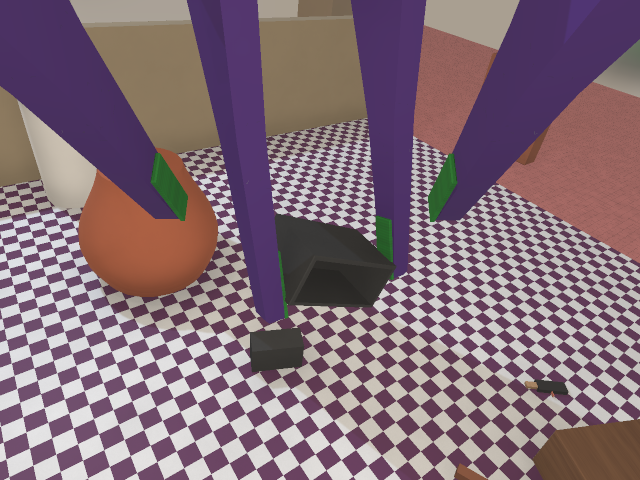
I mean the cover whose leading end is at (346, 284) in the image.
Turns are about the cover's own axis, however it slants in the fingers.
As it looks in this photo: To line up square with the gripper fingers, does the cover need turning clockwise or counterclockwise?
Counterclockwise

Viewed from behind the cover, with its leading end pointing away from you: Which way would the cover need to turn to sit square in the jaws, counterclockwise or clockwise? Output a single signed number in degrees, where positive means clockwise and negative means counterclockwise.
25

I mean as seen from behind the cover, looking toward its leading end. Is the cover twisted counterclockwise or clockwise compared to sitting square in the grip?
Counterclockwise

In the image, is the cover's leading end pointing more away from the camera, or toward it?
Toward
